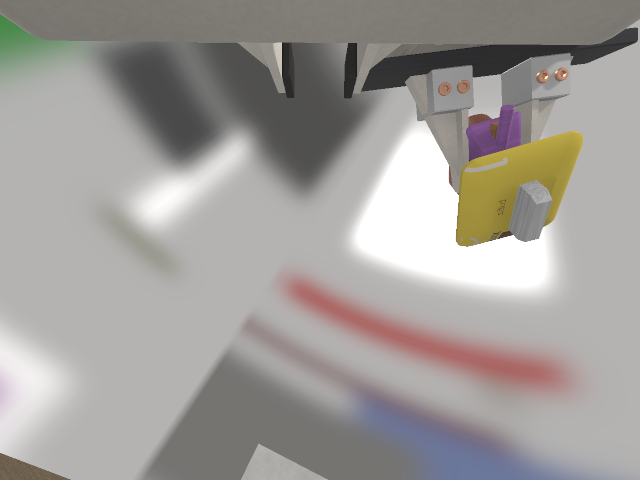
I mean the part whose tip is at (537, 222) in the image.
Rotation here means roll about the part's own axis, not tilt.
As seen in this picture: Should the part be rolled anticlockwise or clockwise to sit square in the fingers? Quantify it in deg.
10° clockwise
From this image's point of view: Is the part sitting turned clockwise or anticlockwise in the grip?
Anticlockwise
